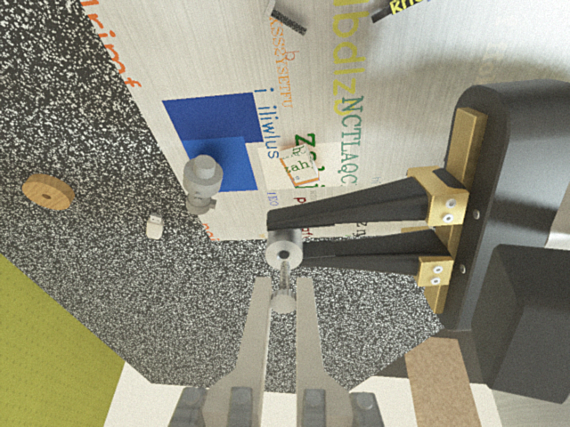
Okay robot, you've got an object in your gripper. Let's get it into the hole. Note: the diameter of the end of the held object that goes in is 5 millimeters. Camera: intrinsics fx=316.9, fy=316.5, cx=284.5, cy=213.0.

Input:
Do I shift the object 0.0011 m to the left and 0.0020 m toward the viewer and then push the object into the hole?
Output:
Yes. It's already straight, so go ahead.
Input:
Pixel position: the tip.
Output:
(285, 264)
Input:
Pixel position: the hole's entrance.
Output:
(283, 256)
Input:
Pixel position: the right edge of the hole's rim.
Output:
(289, 256)
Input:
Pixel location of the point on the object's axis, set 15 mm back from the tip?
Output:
(284, 284)
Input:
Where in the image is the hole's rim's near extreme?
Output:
(284, 251)
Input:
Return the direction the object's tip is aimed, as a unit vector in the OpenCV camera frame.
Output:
[0.03, -0.50, 0.86]
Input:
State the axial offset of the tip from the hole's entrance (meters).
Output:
0.0040 m
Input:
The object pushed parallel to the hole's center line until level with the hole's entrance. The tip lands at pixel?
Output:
(285, 259)
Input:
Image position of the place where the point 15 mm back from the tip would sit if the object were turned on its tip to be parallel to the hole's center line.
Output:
(284, 284)
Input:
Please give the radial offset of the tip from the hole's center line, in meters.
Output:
0.0023 m
